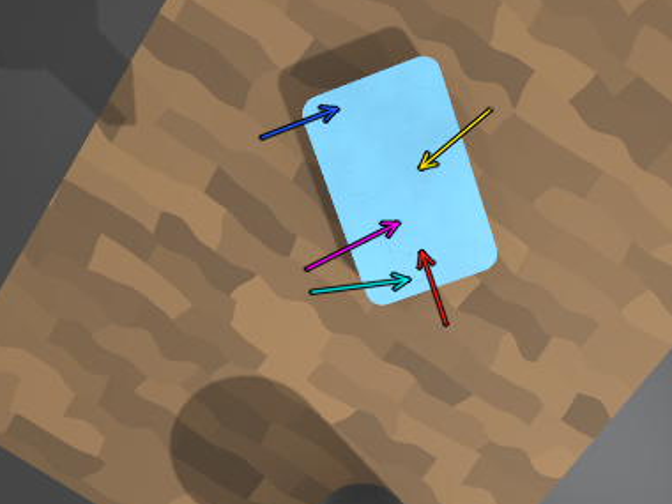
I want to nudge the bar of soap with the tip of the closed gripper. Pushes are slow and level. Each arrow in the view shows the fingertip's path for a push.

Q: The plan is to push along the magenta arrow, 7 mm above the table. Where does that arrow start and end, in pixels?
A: From (306, 269) to (397, 223)

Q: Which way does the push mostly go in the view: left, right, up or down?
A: right

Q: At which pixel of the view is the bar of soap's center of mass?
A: (400, 185)

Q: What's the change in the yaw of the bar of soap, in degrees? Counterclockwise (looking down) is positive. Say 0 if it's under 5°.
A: 15
